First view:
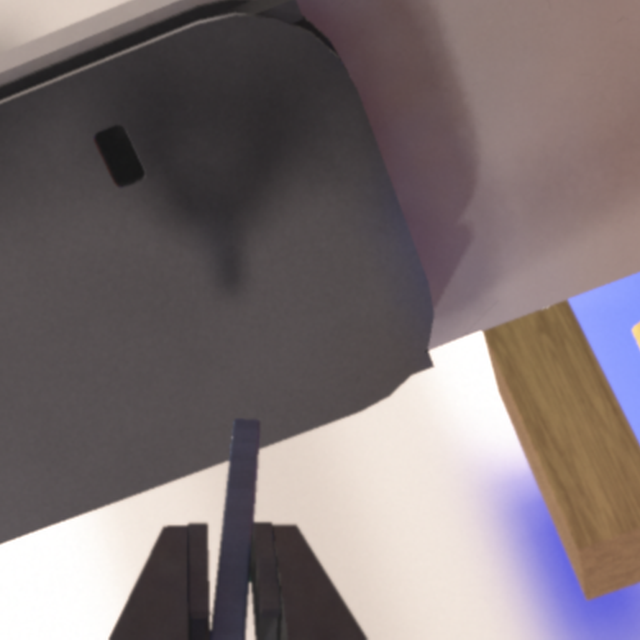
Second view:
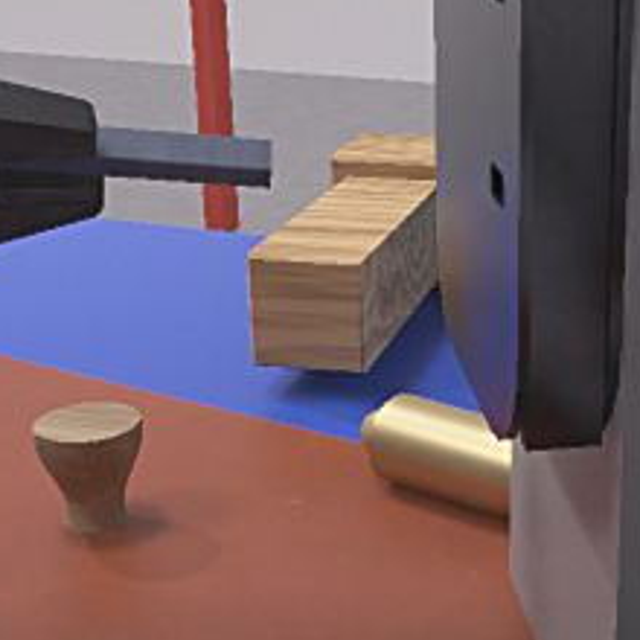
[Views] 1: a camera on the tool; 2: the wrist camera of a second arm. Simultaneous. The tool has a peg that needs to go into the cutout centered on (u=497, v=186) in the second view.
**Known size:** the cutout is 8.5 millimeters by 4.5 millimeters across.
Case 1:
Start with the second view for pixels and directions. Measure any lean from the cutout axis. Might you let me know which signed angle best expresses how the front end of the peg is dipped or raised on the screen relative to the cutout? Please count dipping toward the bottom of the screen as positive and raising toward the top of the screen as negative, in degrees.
+6.2°

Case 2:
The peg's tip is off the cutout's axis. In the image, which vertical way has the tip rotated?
Down

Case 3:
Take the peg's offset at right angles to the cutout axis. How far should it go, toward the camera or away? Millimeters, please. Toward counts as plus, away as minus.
+34.2 mm

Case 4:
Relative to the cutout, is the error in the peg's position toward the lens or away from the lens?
Away from the lens

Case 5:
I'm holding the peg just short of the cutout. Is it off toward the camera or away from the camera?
It's off away from the camera.

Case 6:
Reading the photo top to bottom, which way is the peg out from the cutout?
Toward the top
